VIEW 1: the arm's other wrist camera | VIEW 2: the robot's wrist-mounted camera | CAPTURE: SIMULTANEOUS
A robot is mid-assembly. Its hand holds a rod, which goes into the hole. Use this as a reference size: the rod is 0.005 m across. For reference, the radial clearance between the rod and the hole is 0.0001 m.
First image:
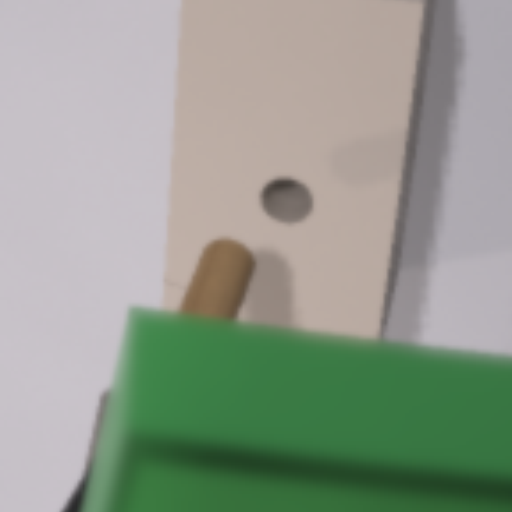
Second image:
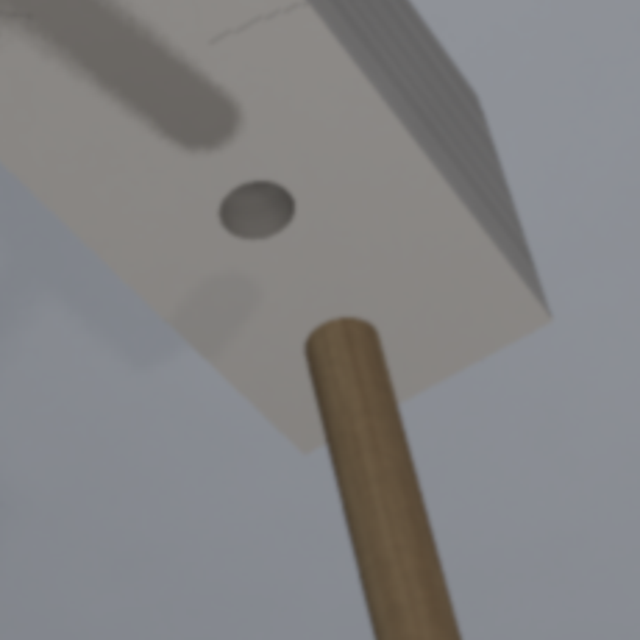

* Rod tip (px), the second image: [342, 345]
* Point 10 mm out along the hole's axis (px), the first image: [267, 257]
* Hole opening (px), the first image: [286, 200]
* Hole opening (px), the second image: [257, 210]
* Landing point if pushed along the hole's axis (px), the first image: [257, 184]
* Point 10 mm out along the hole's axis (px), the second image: [282, 315]
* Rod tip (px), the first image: [228, 261]
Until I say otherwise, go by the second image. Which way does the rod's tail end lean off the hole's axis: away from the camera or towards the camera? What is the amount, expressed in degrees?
Towards, 0.1°
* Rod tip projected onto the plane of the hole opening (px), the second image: [304, 201]
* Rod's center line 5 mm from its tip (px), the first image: [216, 292]
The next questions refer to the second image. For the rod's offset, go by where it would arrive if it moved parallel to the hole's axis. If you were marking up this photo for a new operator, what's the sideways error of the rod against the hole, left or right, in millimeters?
Right, 3.3 mm
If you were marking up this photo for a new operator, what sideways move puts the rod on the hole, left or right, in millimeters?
Left, 3.3 mm
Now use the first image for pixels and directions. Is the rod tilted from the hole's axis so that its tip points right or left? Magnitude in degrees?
0.0°
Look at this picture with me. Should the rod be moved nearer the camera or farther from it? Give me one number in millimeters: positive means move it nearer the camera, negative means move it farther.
-0.7 mm
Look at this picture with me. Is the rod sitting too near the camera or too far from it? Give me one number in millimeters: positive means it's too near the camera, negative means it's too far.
+0.7 mm
